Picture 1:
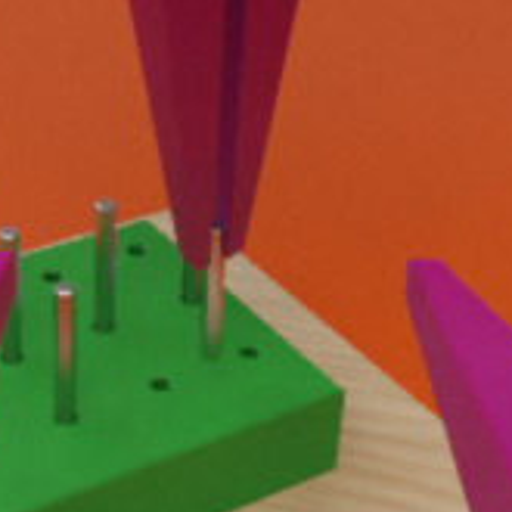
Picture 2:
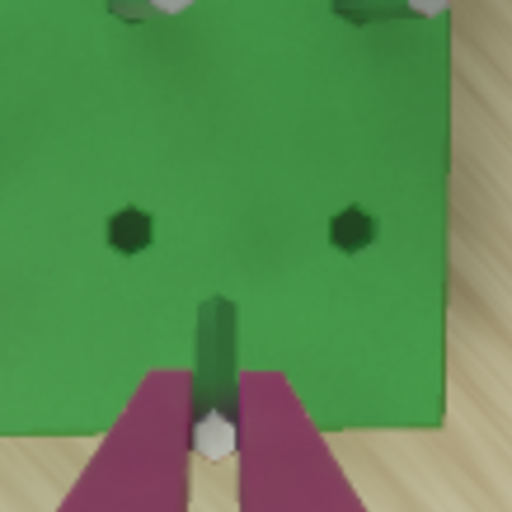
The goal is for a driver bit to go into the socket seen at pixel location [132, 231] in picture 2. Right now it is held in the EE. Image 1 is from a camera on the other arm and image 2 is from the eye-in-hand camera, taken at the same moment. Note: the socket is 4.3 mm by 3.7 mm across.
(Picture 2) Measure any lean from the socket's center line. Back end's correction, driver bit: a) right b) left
a

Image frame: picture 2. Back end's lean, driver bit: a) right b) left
b

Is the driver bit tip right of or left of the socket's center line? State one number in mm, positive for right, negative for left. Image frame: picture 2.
6.4

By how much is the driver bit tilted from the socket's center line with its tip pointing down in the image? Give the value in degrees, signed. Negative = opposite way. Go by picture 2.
-8.8

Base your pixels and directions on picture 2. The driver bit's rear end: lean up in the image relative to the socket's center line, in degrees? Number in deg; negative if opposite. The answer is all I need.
-8.8

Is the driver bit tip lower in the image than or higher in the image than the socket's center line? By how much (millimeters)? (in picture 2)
Lower, 6.5 mm

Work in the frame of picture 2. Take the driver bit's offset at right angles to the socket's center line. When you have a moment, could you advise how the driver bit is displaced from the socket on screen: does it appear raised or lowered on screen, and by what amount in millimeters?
Lowered, 6.5 mm
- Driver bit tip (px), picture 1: (211, 354)
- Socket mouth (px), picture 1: (160, 383)
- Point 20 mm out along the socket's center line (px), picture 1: (164, 293)
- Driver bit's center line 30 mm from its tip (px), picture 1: (213, 235)
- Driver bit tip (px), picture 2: (217, 314)
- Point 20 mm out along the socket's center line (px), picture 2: (158, 252)
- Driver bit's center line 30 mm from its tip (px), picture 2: (215, 427)
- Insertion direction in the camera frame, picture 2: [-0.14, -0.16, 0.98]
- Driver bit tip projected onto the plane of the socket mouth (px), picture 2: (203, 303)
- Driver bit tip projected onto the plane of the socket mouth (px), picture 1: (209, 391)

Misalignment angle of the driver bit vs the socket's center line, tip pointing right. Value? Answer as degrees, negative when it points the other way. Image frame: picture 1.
1.9

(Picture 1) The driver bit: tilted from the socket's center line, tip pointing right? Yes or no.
Yes
